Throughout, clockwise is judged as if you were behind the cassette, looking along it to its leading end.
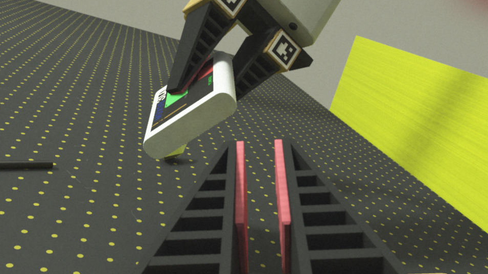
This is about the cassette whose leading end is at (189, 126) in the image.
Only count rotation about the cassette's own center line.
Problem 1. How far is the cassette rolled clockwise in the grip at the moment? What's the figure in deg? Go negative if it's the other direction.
-10

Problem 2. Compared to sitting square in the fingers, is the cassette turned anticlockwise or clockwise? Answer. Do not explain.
anticlockwise
